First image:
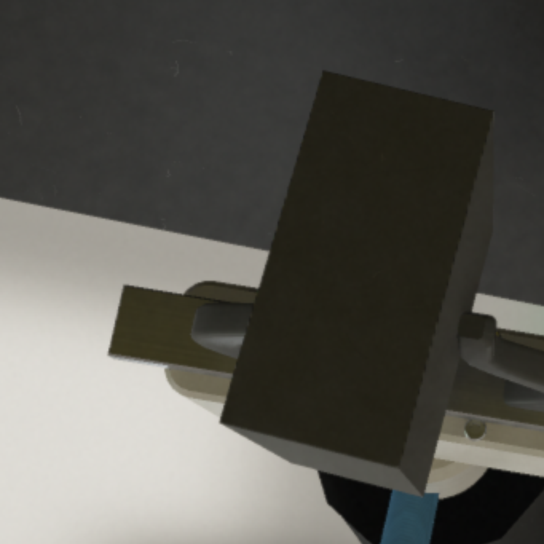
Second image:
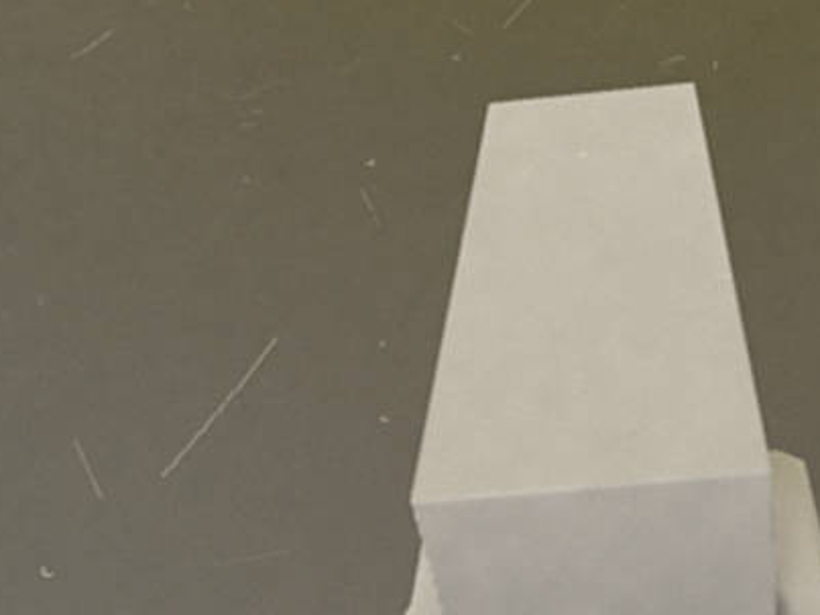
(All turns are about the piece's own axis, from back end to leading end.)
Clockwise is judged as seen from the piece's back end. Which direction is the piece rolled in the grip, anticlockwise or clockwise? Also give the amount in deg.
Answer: anticlockwise, 5°
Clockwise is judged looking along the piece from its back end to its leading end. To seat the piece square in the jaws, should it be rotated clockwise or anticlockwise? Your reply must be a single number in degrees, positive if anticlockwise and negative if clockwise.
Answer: -5
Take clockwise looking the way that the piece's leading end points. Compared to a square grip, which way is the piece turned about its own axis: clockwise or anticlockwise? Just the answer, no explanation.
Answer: anticlockwise
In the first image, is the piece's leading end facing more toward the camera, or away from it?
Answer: toward
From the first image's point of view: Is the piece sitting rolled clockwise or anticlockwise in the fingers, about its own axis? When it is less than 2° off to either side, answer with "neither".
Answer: clockwise
